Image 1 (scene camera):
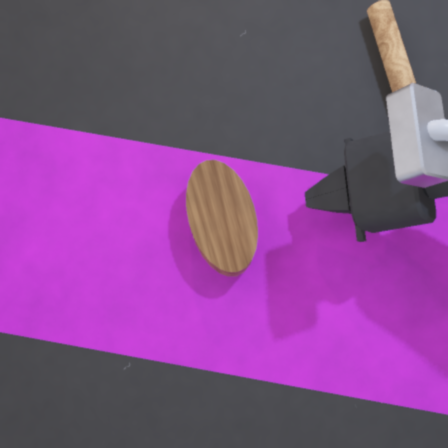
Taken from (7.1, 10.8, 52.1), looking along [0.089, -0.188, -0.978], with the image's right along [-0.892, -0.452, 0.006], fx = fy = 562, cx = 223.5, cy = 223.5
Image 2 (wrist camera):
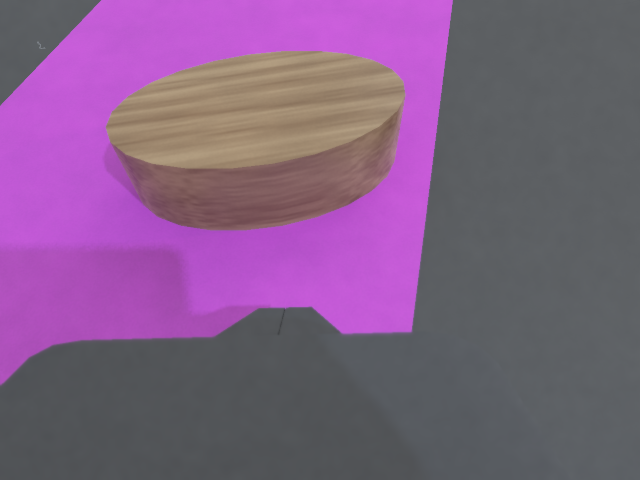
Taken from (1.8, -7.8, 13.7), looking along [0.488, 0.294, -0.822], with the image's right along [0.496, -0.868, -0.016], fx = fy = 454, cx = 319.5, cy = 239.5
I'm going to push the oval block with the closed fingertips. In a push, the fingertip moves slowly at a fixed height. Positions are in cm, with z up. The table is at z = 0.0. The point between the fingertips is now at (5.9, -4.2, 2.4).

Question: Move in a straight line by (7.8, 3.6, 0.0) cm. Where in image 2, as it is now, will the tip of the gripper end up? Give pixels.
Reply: (315, 108)

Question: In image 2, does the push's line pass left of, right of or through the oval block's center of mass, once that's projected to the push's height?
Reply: Right of it

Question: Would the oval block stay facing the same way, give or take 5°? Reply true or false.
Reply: false
